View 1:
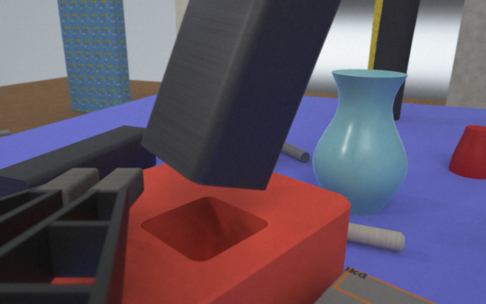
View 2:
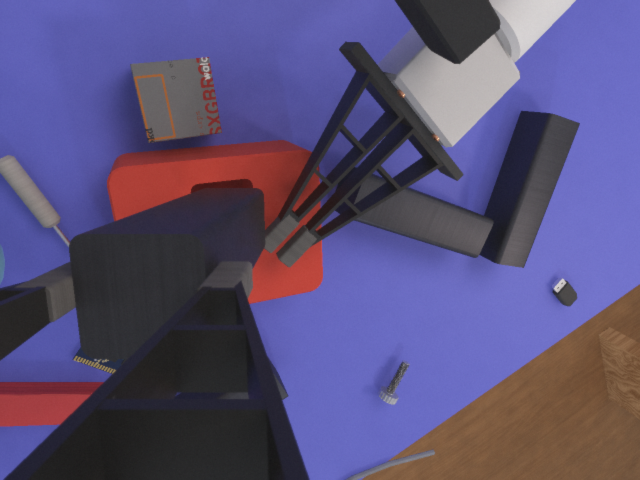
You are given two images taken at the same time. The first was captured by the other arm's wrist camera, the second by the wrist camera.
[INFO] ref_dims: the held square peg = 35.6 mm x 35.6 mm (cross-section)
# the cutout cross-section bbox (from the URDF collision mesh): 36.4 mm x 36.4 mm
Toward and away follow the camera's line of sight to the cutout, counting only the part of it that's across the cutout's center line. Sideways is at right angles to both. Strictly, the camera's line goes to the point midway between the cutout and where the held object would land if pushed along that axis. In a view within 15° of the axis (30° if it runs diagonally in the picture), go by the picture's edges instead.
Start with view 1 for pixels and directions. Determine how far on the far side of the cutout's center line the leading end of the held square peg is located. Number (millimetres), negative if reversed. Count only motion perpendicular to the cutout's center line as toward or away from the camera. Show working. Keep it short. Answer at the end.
View 1: tip at (204, 166), cutout at (204, 223)
View 2: tip at (232, 220), cutout at (225, 211)
Let g be the gap along the axis, d the offset away from view 1's camera, and s the offset to the right in view 1
s ≈ 0.2 mm
In view 1 it looks 19.8 mm out along the axis: 0.87 g + 0.49 d = 19.8
In view 2 it looks 0.9 mm across the axis (right is positive): -0.9 d - 0.44 s = 0.9
Solving: g = 23.4 mm, d = -1.1 mm
Answer: -1.1

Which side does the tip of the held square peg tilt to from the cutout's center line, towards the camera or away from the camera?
Towards

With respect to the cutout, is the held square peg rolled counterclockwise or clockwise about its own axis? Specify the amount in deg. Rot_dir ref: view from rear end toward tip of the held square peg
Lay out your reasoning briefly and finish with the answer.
Across its tip, its midline runs from (162, 161) to (237, 171)
Matched to the cutout, that would run from (164, 162) to (236, 170)
So it's rolled about 4° clockwise
Answer: Clockwise, 4°
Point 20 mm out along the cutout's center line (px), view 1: (203, 174)
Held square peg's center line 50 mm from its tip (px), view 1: (254, 28)
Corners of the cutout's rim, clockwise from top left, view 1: (135, 224), (208, 194), (273, 223), (199, 265)
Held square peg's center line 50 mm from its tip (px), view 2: (210, 238)
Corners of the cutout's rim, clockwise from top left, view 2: (189, 184), (252, 177), (257, 234), (198, 243)
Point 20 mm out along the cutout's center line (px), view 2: (230, 220)
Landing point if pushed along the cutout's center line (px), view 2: (225, 209)
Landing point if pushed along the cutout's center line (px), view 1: (205, 225)

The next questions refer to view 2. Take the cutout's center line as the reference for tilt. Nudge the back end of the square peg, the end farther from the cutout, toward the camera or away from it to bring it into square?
Away from it
